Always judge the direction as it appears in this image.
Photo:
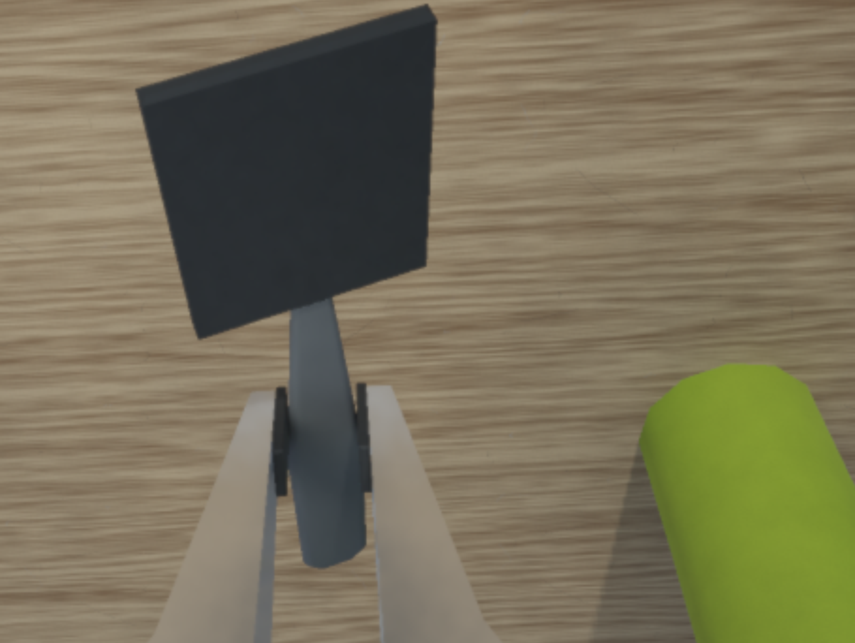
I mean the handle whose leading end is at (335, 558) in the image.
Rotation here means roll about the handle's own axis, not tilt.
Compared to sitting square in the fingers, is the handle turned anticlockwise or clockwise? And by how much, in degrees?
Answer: 18° anticlockwise
